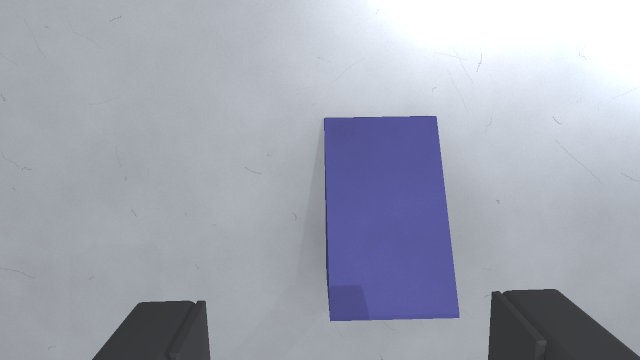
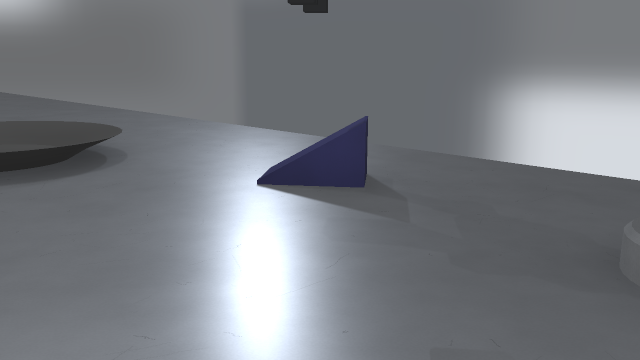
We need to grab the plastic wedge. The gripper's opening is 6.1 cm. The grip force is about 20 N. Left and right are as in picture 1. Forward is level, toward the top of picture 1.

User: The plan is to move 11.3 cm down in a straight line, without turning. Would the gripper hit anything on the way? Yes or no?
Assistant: Yes
